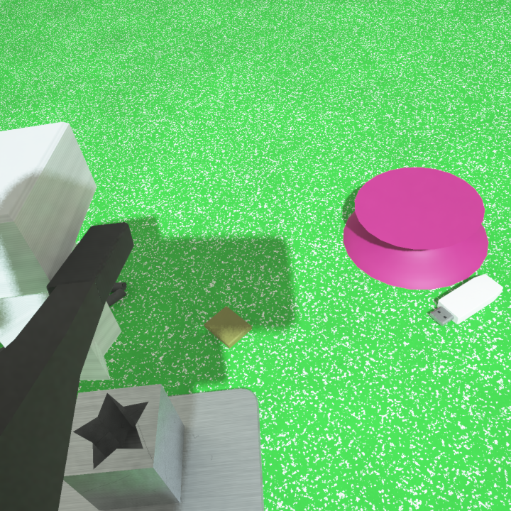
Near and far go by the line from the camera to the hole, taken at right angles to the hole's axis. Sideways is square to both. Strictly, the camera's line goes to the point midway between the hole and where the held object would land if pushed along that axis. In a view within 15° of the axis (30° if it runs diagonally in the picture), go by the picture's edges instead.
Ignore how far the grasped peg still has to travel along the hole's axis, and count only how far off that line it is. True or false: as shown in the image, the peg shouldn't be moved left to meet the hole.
False
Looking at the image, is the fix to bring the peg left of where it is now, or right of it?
The fix is to bring it left.
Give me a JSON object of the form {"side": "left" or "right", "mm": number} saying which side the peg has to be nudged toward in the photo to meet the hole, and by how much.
{"side": "left", "mm": 3.9}
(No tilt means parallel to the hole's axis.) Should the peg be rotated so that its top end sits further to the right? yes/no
no
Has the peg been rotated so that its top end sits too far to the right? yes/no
yes
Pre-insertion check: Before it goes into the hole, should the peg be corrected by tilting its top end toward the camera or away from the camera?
Its top end should be tilted 4° toward the camera.
